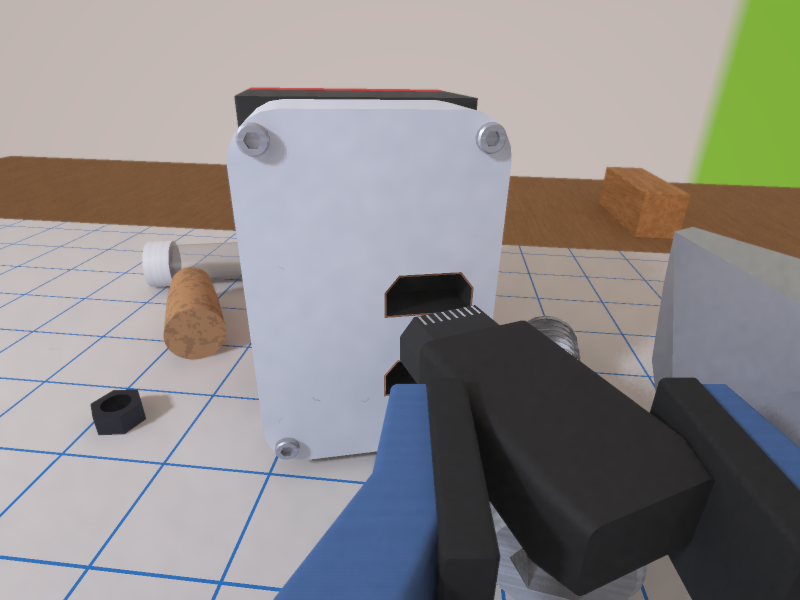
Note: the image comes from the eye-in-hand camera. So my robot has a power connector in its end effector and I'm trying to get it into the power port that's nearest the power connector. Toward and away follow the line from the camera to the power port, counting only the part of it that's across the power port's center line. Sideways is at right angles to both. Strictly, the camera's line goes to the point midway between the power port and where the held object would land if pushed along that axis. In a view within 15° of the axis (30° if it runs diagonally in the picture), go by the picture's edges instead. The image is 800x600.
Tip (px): (443, 330)
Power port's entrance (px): (429, 294)
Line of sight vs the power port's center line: 30°
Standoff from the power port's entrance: 13.5 mm
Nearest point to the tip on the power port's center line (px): (444, 322)
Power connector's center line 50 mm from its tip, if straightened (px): (552, 537)
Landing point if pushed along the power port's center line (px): (428, 302)
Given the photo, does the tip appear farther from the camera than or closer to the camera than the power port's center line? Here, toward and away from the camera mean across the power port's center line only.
Farther
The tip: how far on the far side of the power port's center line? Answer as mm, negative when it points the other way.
1.7
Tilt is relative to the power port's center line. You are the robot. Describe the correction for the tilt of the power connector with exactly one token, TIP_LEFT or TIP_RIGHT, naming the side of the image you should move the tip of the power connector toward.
TIP_RIGHT
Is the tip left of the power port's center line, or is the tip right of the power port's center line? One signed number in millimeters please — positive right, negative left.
-1.0
